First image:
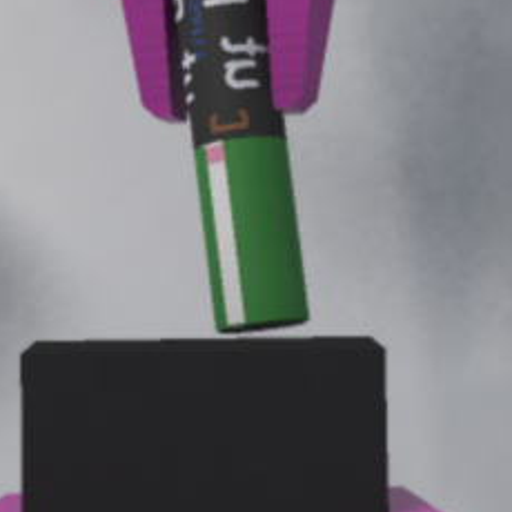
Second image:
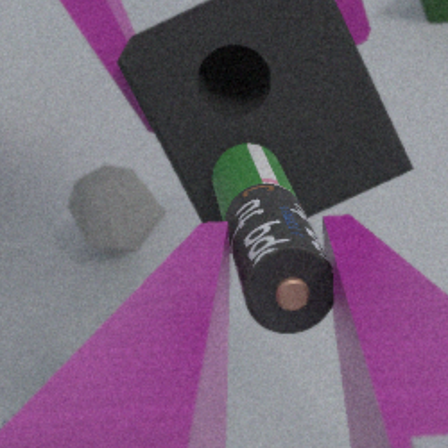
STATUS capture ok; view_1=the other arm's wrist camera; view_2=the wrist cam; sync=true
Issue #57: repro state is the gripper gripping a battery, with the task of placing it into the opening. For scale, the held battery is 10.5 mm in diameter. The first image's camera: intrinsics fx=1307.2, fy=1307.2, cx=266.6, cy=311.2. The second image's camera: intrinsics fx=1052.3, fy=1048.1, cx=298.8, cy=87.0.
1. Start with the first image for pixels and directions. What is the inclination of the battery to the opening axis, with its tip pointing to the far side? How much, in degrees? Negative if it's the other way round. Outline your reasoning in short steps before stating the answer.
Tip at (263, 328)
30 mm back along its center line: (229, 62)
If it were straight, that would be at (258, 58)
The difference has a component of 1.4 px to the far side
At about 2.19 px/mm, that's 1.4 / 2.19 = 0.6 mm
Its tail end leans asin(0.6 / 30) = 1° that way, so its tip points to the near side
So: -1

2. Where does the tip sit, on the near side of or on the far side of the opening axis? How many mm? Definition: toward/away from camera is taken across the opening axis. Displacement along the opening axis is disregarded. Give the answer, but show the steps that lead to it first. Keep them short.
The first image: tip at (263, 328), opening at (224, 340)
The second image: tip at (247, 176), opening at (234, 80)
Let g be the gap along the axis, d the offset away from the first image's camera, and s the offset to the right in the first image
s ≈ 4.1 mm
In the first image it looks 1.3 mm out along the axis: 1.0 g - 0.03 d = 1.3
In the second image it looks 14.4 mm out along the axis: 0.23 g + 0.88 d + 0.42 s = 14.4
Solving: g = 1.7 mm, d = 14.0 mm
So: far side, 14.0 mm

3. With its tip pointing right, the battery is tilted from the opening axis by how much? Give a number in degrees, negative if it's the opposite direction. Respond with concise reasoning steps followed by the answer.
Tip at (263, 328)
30 mm back along its center line: (229, 62)
If it were straight, that would be at (258, 58)
The difference has a component of 29.1 px left
At about 8.97 px/mm, that's 29.1 / 8.97 = 3.2 mm
Its tail end leans asin(3.2 / 30) = 6° that way, so its tip points right
So: 6

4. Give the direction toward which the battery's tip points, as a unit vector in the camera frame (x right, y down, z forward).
[0.12, 0.99, -0.07]

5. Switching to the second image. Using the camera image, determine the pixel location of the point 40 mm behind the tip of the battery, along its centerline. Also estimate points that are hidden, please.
(286, 278)

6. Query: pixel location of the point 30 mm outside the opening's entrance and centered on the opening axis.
(232, 136)

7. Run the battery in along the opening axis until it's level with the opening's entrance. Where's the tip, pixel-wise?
(247, 172)

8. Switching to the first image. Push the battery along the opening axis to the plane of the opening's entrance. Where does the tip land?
(263, 344)

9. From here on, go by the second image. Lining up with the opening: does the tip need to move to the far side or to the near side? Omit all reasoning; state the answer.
near side

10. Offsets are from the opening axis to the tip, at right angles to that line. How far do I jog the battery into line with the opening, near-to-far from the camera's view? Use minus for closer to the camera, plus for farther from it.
-14.5 mm

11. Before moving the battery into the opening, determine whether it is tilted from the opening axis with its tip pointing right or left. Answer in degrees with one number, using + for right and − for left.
-6

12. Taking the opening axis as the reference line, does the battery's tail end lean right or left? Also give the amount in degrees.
right, 6°

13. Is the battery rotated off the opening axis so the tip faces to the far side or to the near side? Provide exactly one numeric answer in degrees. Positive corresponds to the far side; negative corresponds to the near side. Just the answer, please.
1
